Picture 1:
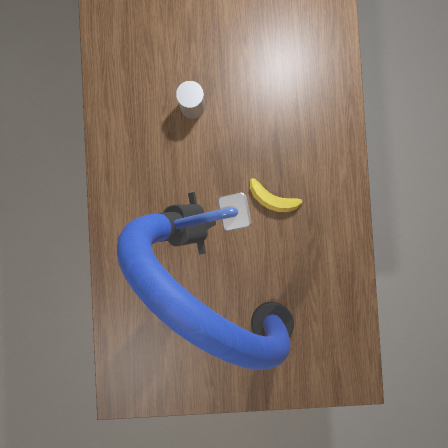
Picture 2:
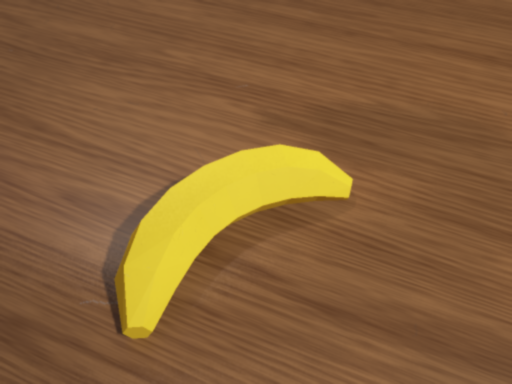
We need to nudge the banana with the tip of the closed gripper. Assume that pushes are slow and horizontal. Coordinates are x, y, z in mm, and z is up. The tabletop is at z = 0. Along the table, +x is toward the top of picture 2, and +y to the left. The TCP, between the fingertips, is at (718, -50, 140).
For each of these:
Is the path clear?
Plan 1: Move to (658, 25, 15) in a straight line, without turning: Yes
